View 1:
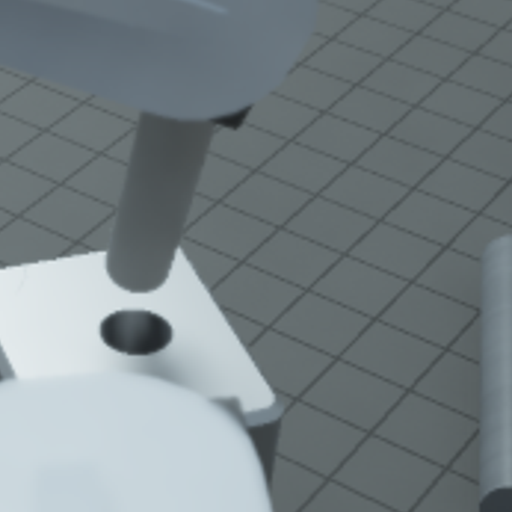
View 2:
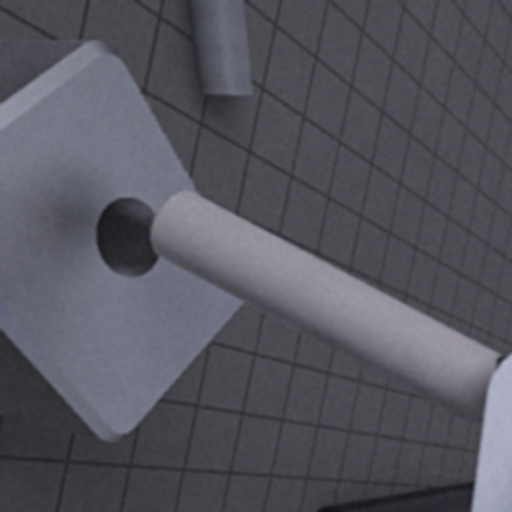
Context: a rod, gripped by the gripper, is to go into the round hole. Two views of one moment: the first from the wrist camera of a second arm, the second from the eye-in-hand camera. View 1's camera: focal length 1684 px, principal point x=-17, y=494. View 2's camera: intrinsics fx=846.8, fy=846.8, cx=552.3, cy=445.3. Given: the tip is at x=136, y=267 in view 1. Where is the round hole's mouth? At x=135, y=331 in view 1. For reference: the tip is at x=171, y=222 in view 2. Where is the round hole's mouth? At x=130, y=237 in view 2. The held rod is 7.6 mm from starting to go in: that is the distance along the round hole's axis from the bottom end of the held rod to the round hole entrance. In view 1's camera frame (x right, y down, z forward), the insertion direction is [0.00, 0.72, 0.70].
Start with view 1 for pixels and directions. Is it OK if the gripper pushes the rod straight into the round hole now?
Not yet. Tilt the rod's tail end 6° left and 23° away from the camera, pivoting on its tip. Move the rod 0.5 mm right and 2.6 mm toward the camera. Then push it straight in.
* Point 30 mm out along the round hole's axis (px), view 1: x=154, y=113
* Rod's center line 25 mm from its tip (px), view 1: x=170, y=147
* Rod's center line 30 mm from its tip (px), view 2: x=410, y=349
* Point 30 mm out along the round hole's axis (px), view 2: x=346, y=265
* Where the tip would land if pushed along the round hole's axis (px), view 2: x=121, y=216
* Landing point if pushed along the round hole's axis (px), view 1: x=132, y=318

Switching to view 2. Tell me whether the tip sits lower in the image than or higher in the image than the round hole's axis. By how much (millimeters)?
Higher, 2.3 mm

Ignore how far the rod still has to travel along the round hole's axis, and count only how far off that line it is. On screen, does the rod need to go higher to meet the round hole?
No
